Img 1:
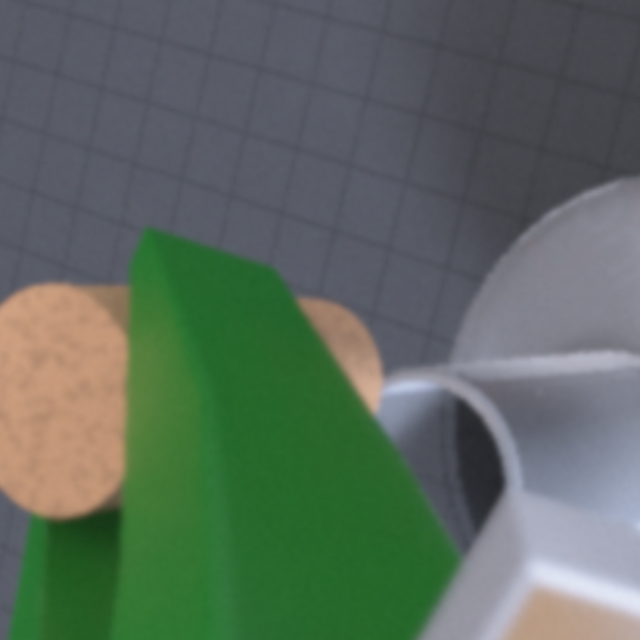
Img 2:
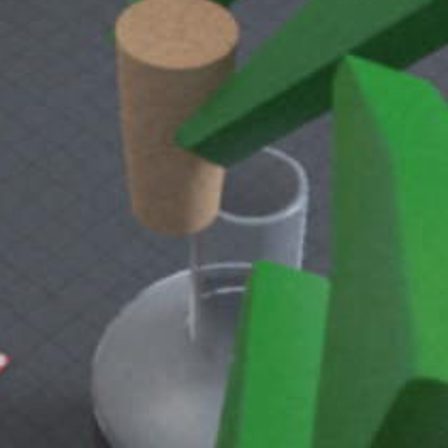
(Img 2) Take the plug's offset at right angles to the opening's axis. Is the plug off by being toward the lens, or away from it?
Toward the lens, 7 mm.
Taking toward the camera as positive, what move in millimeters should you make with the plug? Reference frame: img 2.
-7 mm
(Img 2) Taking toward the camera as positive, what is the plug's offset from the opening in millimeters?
7 mm
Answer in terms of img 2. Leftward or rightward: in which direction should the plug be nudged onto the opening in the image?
Rightward
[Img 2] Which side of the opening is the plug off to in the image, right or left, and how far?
Left, 14 mm
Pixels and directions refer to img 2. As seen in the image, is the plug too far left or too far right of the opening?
Too far left
